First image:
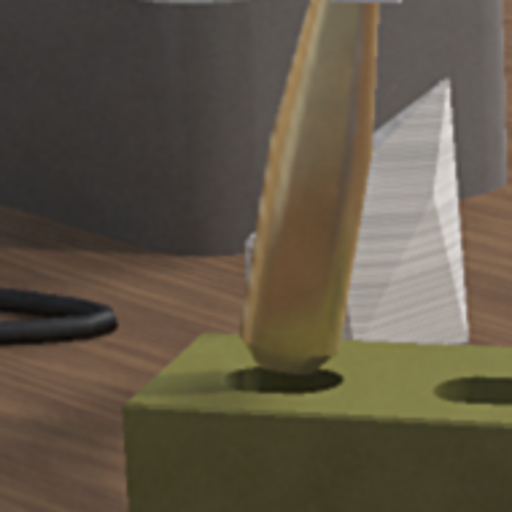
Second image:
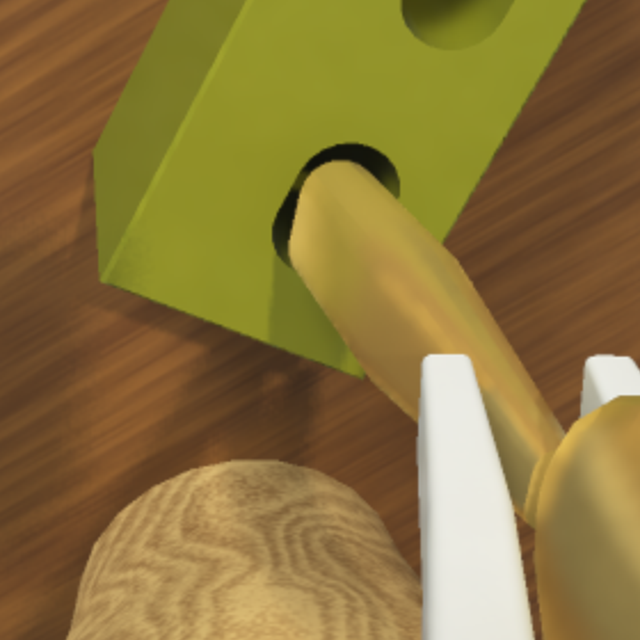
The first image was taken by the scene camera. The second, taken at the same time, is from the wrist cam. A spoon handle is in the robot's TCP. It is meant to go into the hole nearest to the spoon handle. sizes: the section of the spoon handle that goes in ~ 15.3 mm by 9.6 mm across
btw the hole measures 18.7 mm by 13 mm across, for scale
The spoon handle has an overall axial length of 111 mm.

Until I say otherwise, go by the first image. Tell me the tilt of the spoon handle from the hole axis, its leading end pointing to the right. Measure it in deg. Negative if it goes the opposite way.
-11
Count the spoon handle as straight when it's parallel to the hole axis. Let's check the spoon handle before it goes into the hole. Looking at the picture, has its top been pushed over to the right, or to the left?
Right
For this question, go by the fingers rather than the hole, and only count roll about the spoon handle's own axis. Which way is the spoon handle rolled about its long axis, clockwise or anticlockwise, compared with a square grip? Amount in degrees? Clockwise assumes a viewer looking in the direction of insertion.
11 deg clockwise
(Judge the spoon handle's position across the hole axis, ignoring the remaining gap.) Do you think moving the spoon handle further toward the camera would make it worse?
No
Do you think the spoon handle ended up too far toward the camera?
No
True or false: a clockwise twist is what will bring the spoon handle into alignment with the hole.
True
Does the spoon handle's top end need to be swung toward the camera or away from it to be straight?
The top end needs to be swung away from the camera.
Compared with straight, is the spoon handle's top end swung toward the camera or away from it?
The top end is swung toward the camera.
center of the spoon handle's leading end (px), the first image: [285, 365]
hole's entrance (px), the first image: [282, 380]
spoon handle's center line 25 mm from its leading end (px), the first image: [310, 210]
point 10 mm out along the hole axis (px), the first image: [279, 316]
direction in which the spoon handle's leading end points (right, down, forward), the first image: [-0.19, 0.93, 0.33]
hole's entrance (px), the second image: [335, 211]
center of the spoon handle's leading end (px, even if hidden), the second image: [325, 212]
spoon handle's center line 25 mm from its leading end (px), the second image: [384, 285]
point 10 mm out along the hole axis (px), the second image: [350, 252]
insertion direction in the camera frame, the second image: [-0.10, -0.35, 0.93]
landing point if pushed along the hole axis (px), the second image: [322, 206]
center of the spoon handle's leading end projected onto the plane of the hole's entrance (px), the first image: [286, 376]
